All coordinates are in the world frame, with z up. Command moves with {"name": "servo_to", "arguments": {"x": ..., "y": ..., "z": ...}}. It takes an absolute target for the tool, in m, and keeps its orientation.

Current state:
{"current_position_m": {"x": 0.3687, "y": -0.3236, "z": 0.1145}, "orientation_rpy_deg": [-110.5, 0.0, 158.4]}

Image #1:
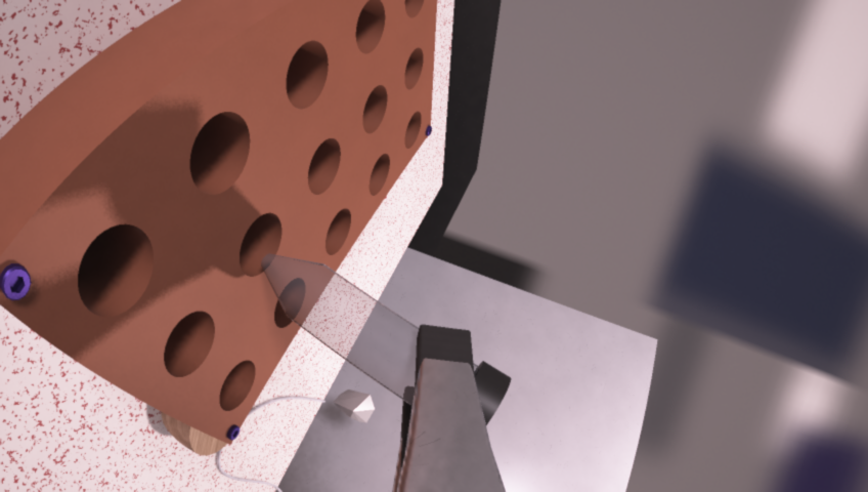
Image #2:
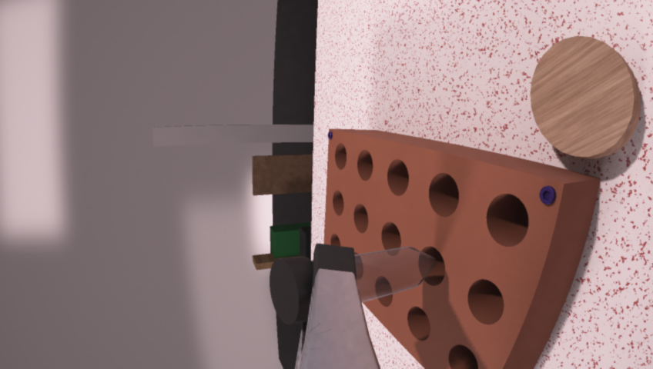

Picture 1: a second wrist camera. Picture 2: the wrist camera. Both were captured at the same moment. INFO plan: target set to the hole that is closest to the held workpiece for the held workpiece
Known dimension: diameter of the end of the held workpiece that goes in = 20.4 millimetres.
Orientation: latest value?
[-110.5, 0.0, 158.4]
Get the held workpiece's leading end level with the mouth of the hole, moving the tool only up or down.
{"name": "servo_to", "arguments": {"x": 0.3687, "y": -0.3236, "z": 0.1123}}
